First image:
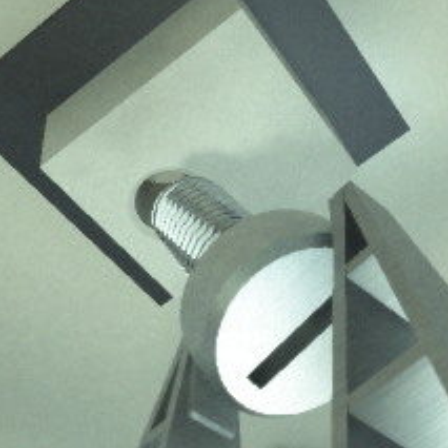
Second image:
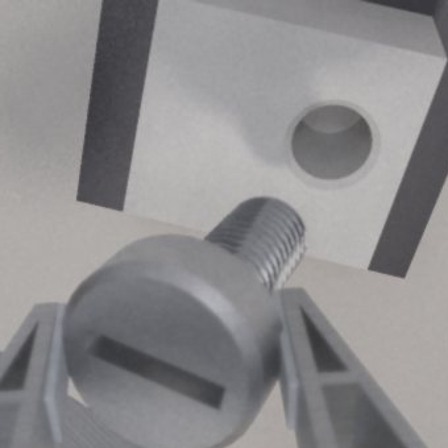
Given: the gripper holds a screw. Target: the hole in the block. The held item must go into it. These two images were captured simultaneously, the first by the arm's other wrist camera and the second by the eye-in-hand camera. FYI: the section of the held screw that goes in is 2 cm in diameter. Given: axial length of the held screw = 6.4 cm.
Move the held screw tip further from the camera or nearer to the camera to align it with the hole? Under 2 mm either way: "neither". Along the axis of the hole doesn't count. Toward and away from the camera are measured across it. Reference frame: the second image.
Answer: nearer

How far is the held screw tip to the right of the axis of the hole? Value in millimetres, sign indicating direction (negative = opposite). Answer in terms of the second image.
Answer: -13.9

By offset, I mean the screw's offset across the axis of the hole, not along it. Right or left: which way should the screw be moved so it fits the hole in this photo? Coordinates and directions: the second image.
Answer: right

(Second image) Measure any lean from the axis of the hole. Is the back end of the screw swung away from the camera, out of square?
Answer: No

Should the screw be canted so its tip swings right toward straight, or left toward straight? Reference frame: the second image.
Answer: Left

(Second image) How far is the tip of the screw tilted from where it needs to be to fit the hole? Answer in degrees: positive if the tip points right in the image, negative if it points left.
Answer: +14°
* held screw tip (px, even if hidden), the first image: (189, 212)
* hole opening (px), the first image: (170, 205)
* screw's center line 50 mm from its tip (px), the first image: (273, 301)
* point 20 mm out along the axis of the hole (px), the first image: (175, 240)
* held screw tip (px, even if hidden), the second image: (267, 235)
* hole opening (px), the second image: (331, 146)
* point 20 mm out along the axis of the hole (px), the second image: (331, 179)
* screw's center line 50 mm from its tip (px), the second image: (184, 332)
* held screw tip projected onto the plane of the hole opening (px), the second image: (275, 173)
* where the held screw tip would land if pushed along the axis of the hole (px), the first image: (178, 155)

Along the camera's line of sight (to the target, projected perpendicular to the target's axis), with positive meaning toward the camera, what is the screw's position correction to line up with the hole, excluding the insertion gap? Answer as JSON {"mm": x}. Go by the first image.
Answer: {"mm": -15.3}
